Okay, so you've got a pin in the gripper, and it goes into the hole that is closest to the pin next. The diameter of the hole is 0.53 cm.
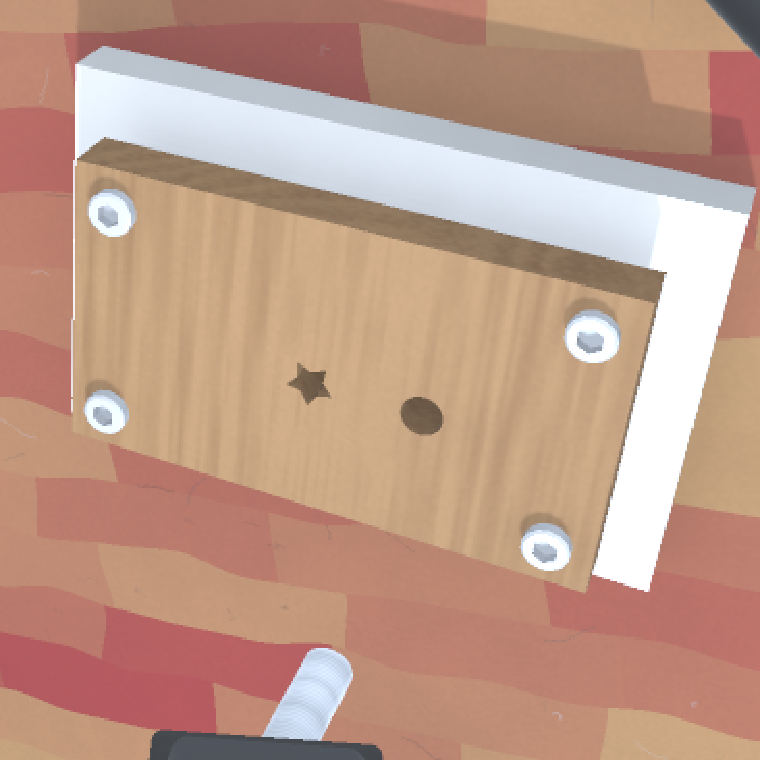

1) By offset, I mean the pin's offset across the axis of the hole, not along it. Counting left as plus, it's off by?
-4.2 mm

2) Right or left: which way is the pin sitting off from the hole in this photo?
right

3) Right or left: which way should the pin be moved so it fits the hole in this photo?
left

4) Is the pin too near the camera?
No

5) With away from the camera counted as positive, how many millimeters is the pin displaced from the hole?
1.2 mm
